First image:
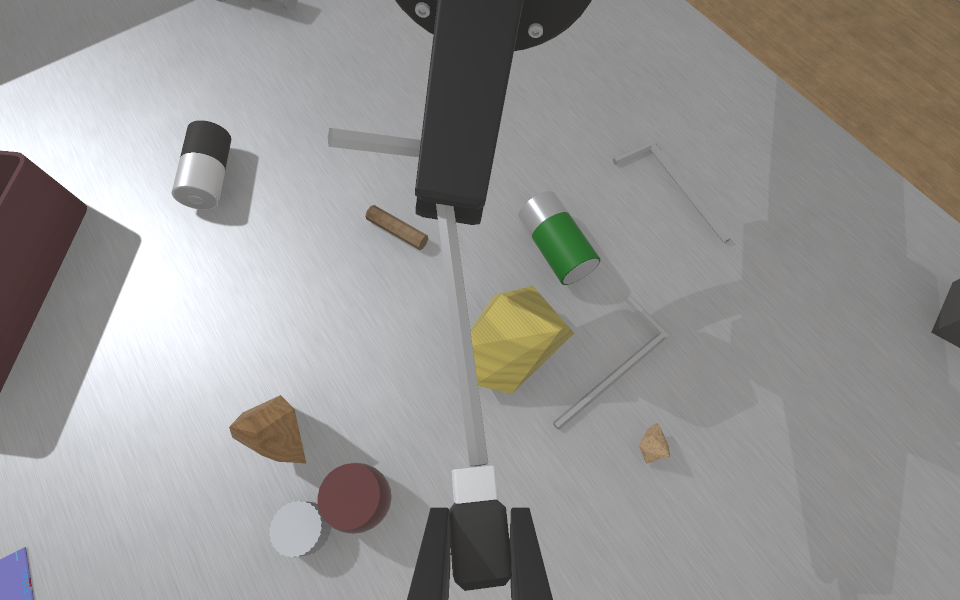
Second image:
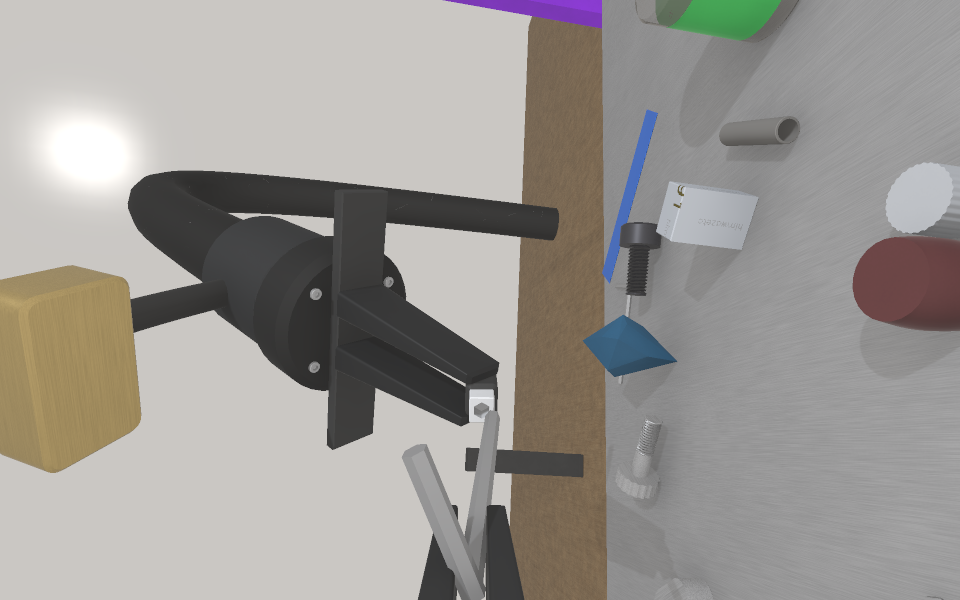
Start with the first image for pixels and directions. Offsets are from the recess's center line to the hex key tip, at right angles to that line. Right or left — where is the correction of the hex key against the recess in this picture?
Left
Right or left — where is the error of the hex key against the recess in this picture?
Right
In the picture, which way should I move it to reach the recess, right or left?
left
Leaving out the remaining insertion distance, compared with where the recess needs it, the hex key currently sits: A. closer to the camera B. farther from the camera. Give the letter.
B
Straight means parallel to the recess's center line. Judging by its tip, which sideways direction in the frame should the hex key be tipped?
Left
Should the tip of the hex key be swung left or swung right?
It should be swung left.
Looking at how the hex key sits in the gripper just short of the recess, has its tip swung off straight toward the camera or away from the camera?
Its tip has swung 5° away from the camera.
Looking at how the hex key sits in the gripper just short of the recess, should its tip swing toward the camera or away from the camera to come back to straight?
Its tip should swing 5° toward the camera.
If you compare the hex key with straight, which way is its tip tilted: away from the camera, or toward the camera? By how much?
Away from the camera, 5 degrees
